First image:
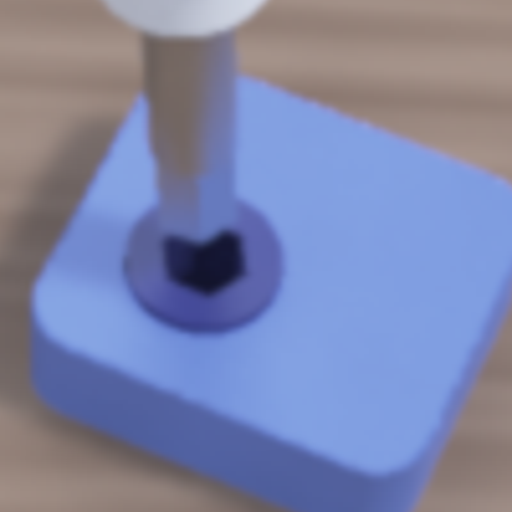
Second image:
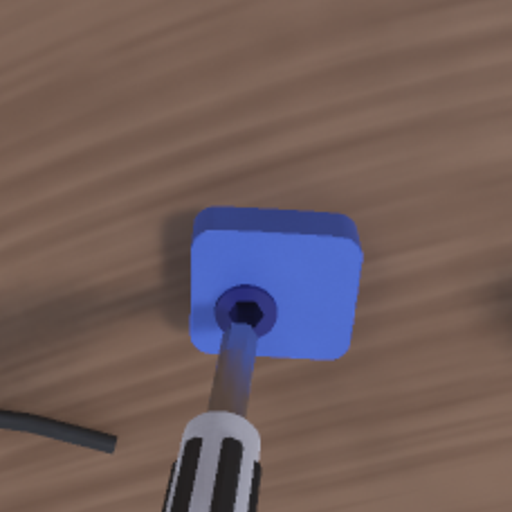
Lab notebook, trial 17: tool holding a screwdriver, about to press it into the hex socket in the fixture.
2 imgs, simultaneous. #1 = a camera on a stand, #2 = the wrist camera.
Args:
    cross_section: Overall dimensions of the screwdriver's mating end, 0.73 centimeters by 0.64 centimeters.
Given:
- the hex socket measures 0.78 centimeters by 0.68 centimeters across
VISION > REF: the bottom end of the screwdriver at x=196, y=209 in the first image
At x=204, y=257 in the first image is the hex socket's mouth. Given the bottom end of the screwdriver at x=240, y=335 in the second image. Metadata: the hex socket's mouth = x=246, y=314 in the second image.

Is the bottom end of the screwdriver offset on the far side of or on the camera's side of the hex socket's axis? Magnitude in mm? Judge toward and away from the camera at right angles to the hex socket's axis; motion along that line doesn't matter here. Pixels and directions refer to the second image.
Far side, 0.3 mm
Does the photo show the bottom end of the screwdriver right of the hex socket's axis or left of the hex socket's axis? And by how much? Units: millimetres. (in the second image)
Left, 1.1 mm
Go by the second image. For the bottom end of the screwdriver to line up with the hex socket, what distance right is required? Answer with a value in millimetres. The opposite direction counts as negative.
1.1
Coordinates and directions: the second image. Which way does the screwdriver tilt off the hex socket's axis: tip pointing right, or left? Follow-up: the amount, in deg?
Right, 5°
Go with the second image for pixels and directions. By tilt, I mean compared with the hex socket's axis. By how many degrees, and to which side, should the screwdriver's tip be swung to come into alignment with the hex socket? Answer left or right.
5 degrees, left
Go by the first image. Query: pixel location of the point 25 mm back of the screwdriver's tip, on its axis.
x=188, y=28
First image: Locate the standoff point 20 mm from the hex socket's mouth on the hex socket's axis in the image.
x=219, y=126
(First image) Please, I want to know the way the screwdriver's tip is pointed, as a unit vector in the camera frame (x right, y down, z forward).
[0.08, 0.55, 0.83]
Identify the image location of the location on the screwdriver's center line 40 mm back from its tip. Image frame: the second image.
x=217, y=466
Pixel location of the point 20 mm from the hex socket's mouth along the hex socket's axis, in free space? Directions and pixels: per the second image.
x=245, y=369
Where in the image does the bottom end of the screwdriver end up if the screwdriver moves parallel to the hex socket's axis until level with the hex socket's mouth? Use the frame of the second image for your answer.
x=240, y=315
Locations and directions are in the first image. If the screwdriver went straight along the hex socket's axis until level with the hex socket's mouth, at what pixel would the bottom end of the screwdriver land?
x=191, y=256
